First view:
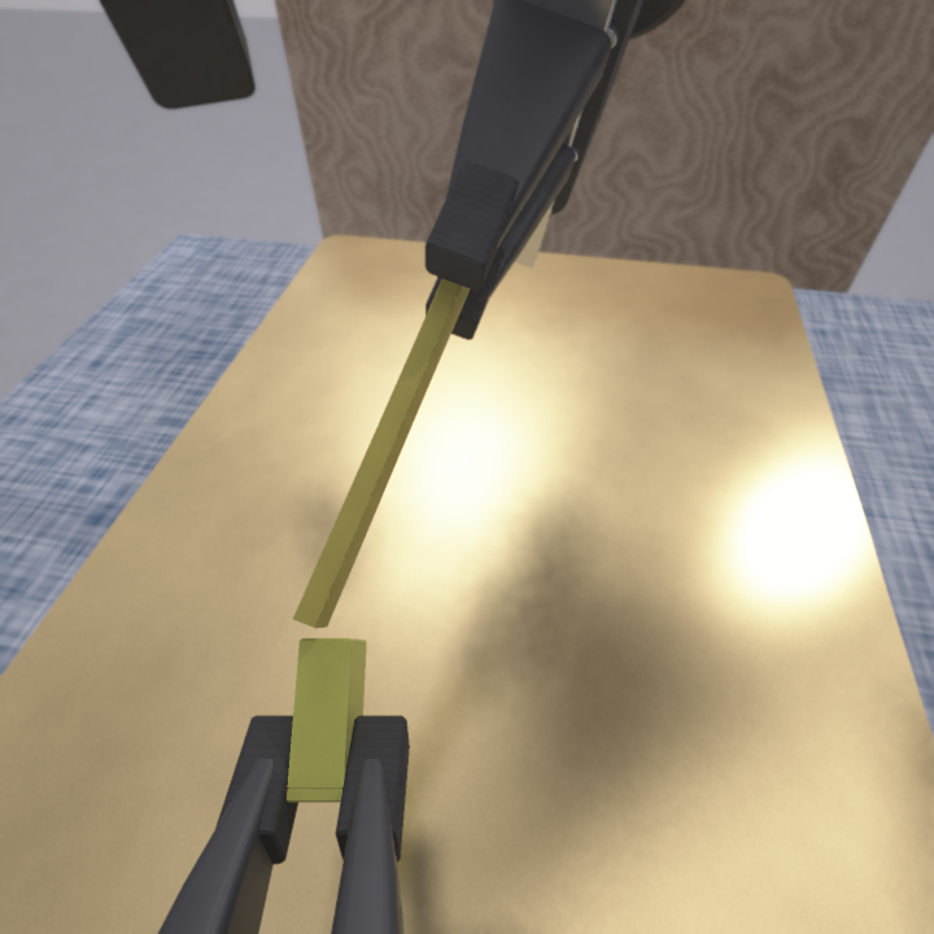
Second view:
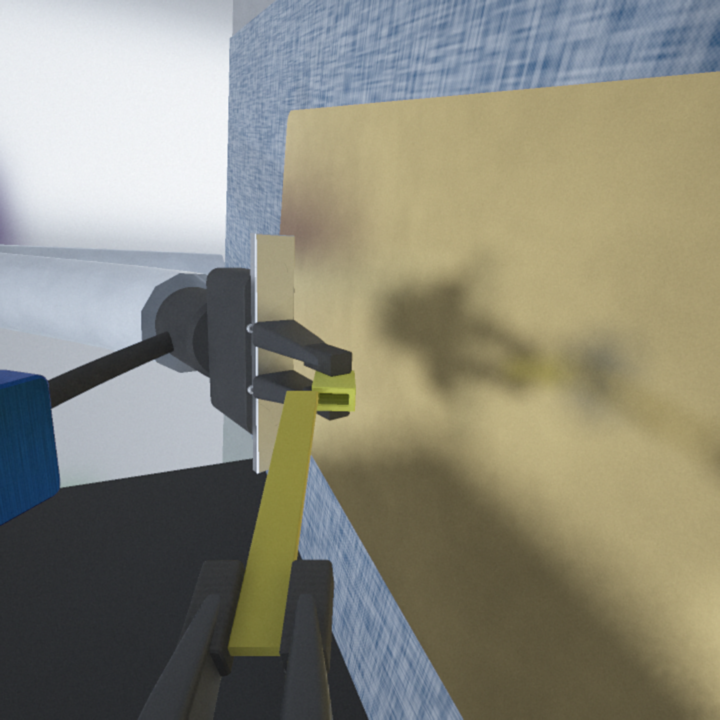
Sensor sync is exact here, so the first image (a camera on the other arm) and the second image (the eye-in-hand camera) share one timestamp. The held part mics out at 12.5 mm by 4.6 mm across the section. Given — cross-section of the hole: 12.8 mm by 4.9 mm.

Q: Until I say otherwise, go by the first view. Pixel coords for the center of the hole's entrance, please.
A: (335, 639)
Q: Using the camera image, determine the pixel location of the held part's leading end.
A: (310, 623)
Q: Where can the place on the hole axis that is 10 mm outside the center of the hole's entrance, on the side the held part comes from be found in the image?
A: (338, 590)
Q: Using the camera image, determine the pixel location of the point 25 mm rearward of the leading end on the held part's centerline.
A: (362, 503)
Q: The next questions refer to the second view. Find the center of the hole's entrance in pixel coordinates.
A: (333, 399)
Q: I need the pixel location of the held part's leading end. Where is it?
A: (302, 395)
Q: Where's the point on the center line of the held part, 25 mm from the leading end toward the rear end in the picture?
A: (294, 439)
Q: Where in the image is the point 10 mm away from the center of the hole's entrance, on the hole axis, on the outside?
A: (333, 407)
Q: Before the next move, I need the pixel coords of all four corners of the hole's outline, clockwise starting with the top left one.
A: (318, 393), (349, 394), (348, 405), (317, 404)
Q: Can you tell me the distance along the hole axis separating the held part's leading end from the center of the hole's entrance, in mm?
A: 3
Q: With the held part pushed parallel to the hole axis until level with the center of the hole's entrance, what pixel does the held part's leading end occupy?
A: (303, 393)
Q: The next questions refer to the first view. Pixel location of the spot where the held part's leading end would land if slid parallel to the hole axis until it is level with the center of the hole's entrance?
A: (309, 638)
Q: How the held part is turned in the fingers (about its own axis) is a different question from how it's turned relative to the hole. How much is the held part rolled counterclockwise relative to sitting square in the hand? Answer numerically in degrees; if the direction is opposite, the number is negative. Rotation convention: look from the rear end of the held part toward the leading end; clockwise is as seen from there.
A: -0.7
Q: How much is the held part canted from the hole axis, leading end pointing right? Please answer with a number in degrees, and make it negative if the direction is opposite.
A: -19.5
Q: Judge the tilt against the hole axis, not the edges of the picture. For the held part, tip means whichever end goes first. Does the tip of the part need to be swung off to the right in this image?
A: Yes.
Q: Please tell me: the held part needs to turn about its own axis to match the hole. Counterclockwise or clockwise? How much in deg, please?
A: 3.7° clockwise
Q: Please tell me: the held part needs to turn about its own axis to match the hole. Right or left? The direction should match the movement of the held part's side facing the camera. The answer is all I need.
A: Left
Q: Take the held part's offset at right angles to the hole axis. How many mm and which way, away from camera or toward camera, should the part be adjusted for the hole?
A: 12 mm away from the camera.
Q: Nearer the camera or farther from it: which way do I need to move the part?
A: Farther from it.
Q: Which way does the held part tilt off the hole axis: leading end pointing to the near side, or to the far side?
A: Far side
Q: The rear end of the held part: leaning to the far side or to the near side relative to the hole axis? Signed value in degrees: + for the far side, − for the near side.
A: -6.4
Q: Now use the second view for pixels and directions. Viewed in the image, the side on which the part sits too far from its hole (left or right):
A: Left
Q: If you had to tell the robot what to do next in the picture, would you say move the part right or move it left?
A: I'd say move it right.
